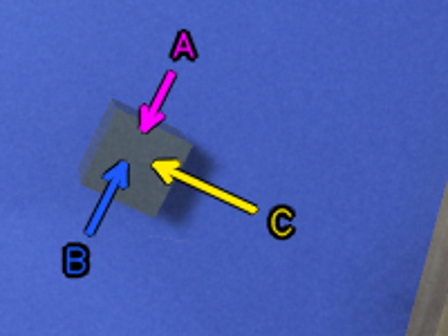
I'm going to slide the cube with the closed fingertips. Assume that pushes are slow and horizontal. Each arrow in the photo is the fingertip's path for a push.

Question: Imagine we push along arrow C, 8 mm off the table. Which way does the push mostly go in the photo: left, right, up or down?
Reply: left

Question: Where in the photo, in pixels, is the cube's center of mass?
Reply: (132, 155)

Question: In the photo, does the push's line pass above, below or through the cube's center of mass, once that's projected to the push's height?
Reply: Through it

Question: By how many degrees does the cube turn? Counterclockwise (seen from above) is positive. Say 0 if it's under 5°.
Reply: 0
